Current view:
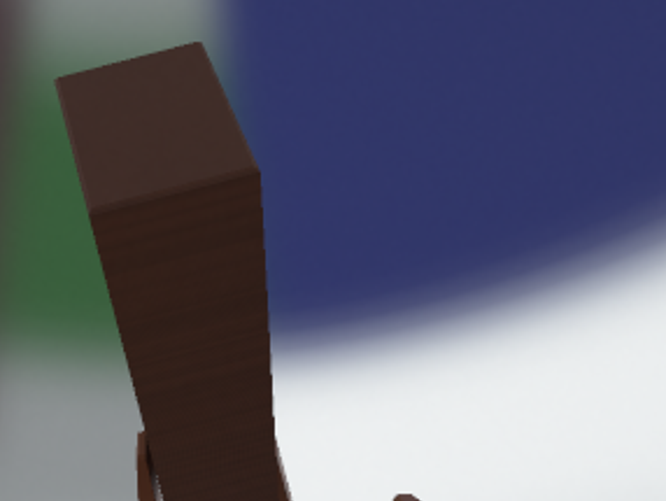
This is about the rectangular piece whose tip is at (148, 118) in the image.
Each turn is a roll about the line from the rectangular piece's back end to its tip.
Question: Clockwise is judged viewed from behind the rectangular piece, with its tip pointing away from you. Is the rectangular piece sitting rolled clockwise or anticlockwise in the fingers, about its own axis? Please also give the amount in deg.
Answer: 12° clockwise
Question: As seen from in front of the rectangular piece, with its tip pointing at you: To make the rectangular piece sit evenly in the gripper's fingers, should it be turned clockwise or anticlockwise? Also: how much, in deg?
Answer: 12° clockwise
